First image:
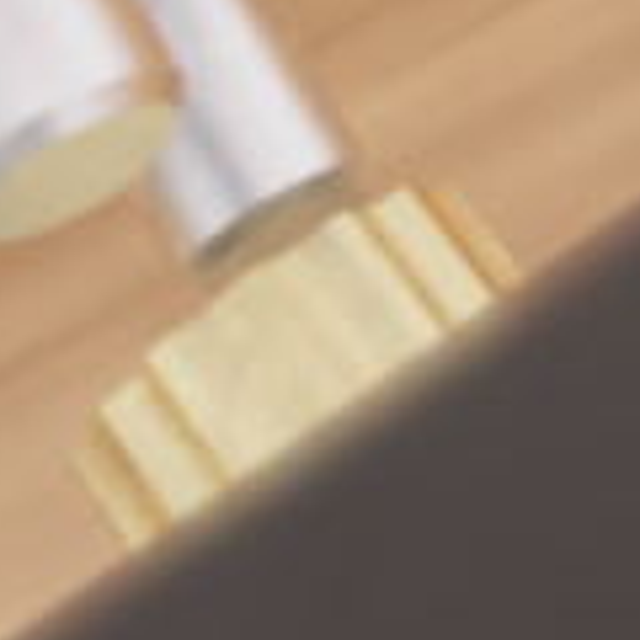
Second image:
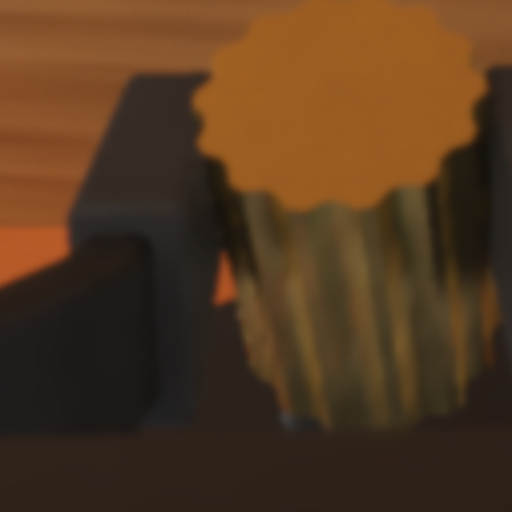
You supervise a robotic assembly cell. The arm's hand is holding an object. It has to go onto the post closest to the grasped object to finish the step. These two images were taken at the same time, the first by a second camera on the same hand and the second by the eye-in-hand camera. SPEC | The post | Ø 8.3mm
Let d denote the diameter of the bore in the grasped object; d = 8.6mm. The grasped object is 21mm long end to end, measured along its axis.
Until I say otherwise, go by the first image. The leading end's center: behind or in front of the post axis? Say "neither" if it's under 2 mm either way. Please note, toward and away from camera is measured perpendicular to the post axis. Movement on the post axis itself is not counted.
neither

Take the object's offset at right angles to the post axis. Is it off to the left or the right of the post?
left

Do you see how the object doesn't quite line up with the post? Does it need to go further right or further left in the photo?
It needs to go further right.

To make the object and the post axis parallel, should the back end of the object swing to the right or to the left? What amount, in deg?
left, 5°

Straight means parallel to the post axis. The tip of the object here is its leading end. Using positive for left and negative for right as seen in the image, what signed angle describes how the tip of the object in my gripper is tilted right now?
5°

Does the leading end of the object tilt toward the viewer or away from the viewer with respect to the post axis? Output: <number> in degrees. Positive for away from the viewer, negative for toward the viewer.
1
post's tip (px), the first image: (287, 241)
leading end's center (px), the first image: (271, 333)
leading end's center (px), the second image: (373, 318)
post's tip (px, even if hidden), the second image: (339, 342)
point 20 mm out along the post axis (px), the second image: (333, 139)
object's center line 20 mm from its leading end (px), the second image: (340, 110)
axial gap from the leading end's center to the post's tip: 2 mm
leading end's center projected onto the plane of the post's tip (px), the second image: (373, 341)
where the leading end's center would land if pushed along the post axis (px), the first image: (237, 276)

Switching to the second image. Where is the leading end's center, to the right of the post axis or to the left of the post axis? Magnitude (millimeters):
right, 2 mm

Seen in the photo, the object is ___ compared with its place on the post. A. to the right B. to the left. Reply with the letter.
A
